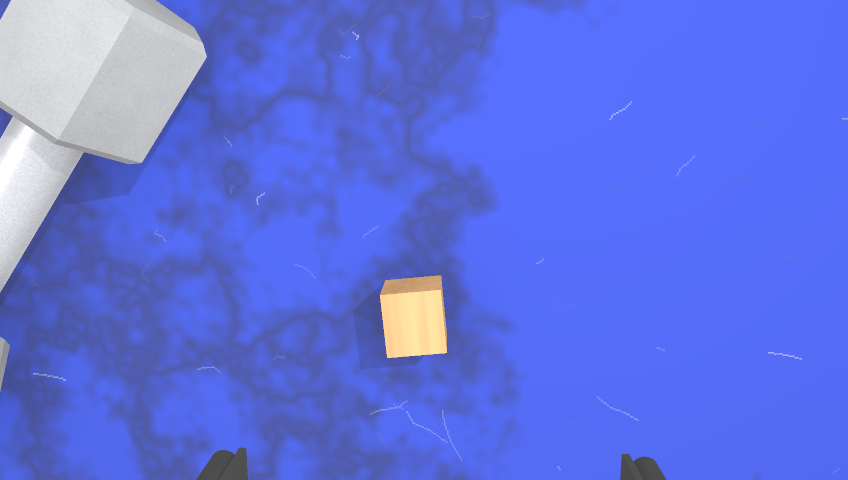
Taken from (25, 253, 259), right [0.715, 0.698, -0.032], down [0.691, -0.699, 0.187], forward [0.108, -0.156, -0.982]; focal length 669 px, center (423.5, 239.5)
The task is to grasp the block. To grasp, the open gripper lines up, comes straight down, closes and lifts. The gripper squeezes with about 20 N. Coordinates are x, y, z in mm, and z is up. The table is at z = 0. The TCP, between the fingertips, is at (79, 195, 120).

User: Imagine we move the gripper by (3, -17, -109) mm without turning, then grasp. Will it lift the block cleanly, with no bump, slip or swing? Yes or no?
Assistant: No

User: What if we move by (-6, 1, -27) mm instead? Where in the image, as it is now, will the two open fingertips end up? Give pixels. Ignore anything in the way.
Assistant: (262, 395) and (580, 400)

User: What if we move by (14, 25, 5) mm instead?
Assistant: (366, 448) and (759, 454)

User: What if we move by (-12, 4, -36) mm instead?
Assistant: (263, 362) and (568, 365)

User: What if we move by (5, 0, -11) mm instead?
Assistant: (276, 457) and (622, 463)

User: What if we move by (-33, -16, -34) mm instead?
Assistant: (159, 361) and (463, 365)

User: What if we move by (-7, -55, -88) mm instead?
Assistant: (206, 427) and (434, 430)
